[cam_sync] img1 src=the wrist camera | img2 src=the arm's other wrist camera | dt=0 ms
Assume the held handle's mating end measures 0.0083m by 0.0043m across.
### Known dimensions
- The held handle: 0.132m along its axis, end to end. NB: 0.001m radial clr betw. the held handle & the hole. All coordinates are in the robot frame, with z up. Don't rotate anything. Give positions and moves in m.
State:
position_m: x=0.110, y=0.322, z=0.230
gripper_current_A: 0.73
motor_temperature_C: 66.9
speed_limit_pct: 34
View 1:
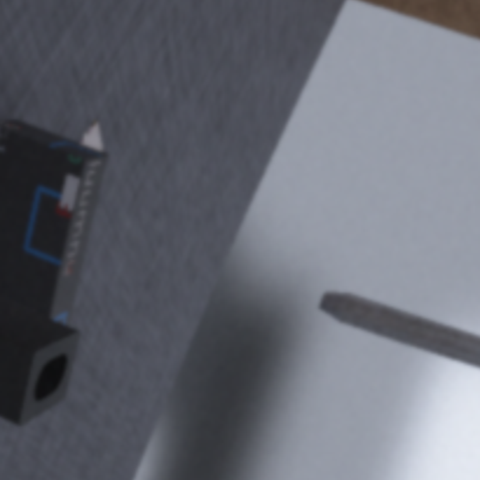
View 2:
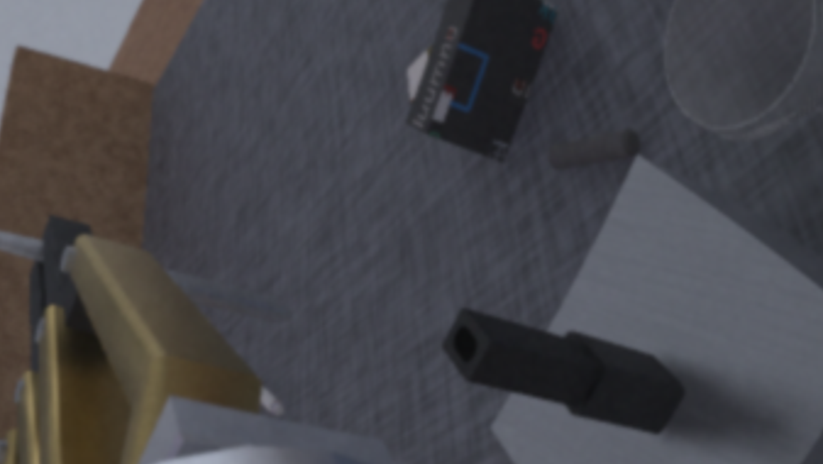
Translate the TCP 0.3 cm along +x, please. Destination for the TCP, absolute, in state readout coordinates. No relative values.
x=0.113, y=0.322, z=0.230

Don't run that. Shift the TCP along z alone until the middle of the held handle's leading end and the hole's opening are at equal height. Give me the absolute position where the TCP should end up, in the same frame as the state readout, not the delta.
x=0.110, y=0.322, z=0.200

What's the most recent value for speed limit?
34%
